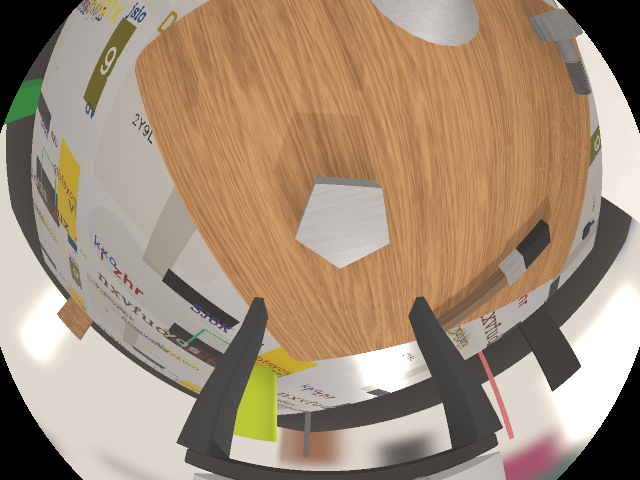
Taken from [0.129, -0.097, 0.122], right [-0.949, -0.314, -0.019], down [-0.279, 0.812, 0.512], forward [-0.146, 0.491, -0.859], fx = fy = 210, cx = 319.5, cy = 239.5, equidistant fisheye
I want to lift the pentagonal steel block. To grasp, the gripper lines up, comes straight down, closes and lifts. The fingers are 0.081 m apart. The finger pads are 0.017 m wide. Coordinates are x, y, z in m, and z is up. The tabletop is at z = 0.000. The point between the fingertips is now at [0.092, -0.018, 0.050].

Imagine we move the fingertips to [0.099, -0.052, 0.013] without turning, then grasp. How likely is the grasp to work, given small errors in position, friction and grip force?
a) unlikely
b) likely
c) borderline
b
